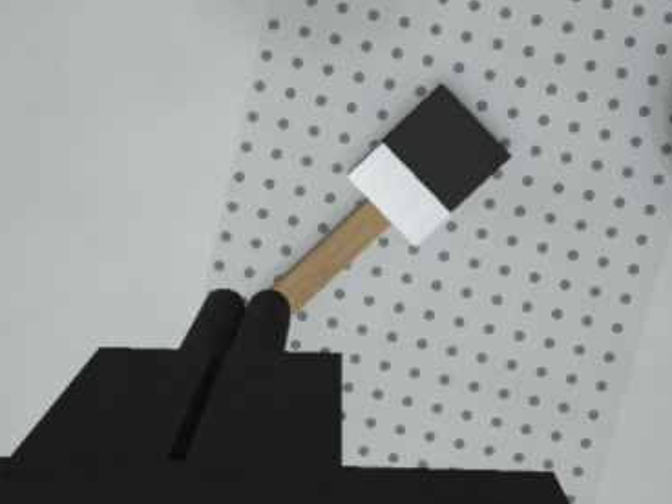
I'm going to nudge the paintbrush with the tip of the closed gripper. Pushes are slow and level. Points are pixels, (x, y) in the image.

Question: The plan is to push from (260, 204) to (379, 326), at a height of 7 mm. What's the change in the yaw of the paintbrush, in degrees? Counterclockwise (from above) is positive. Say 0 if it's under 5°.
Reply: 38
